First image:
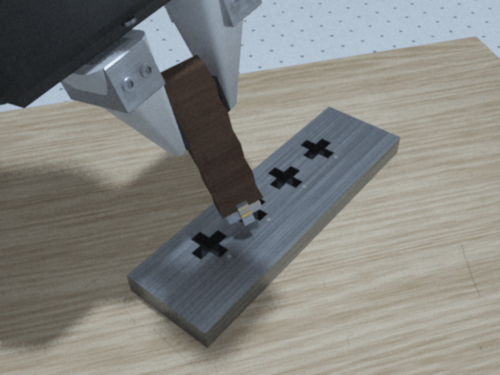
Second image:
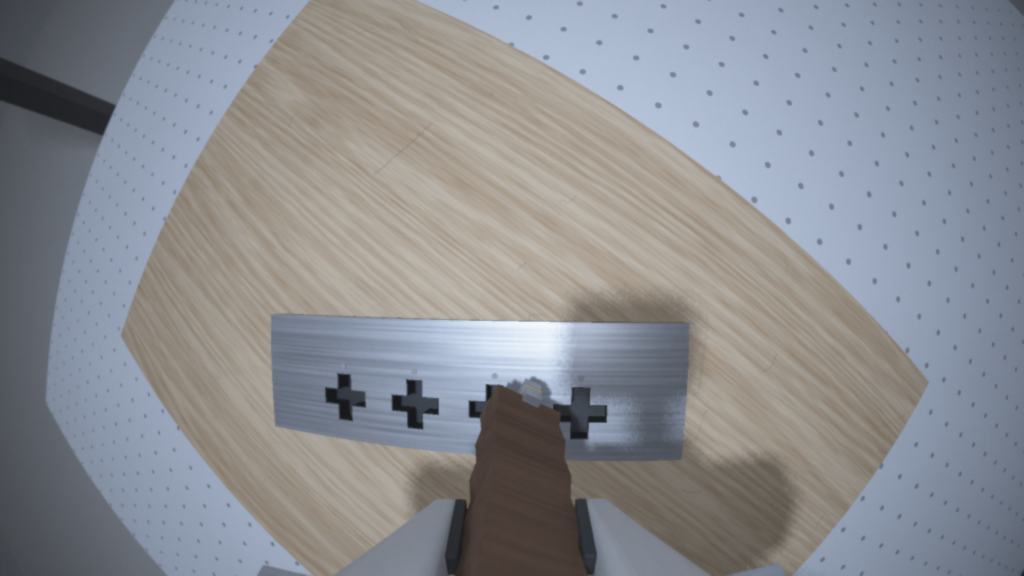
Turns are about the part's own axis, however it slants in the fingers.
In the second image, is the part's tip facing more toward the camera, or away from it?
Away
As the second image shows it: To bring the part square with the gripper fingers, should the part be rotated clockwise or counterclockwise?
Counterclockwise
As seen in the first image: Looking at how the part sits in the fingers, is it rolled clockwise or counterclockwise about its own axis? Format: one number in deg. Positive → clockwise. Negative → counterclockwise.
28.4
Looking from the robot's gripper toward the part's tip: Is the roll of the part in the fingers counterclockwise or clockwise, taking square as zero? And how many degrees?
28.4 degrees clockwise
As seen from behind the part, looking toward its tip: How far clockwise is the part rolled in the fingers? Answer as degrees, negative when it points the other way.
28.4
